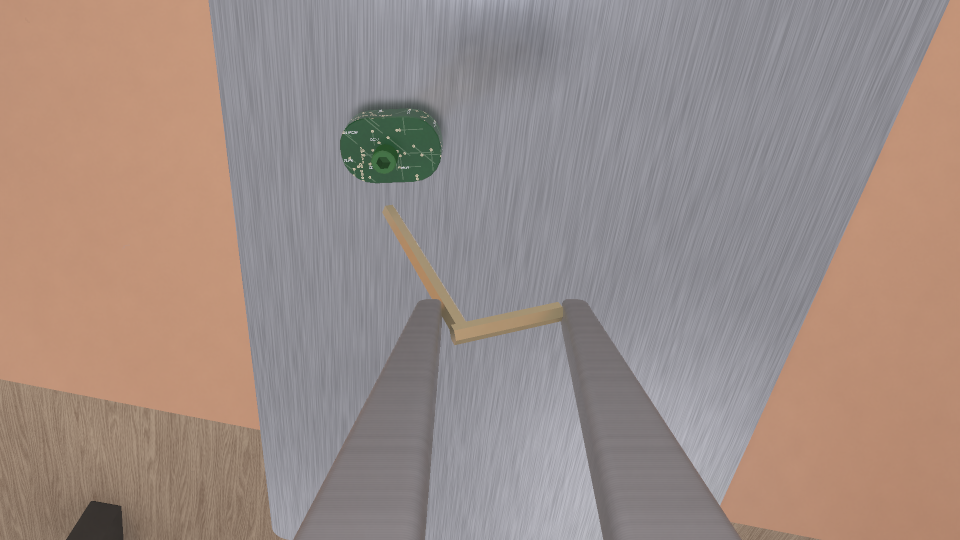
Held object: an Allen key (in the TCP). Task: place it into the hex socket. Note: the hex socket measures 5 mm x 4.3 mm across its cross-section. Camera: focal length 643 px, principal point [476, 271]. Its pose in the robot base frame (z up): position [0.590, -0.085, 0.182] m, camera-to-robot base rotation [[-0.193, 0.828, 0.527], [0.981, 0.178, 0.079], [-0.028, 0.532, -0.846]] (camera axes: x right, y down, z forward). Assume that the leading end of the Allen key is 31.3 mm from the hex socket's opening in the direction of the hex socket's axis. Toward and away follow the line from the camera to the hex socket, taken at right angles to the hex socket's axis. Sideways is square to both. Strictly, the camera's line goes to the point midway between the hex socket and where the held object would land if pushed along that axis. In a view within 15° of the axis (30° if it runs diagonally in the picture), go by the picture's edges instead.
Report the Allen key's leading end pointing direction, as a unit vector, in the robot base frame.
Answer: [0.10, -0.36, -0.93]
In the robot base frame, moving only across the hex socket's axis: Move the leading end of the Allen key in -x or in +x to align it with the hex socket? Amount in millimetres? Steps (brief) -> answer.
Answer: Move right ≈ -6.8 mm, along [0.18, 0.98, 0.00]
Move away from the camera ≈ 0.0 mm, along [0.98, -0.18, 0.00]
x: -6.8 × 0.18 + 0.0 × 0.98 = -1.2 mm
So: -x, 1.2 mm
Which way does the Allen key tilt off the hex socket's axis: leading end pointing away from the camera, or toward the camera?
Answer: away
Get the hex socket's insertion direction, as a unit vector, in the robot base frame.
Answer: [0.00, 0.00, -1.00]
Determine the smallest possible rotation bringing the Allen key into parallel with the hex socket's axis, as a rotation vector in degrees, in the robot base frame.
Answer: [21, 6, 0]
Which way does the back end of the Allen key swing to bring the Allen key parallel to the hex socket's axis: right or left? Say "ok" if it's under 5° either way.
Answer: left
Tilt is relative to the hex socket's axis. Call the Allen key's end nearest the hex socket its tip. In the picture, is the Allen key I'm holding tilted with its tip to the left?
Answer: Yes
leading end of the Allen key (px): [389, 210]
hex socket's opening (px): [383, 162]
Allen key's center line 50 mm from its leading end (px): [438, 292]
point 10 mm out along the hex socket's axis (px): [378, 174]
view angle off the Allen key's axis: 27°
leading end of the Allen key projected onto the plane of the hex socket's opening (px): [402, 169]
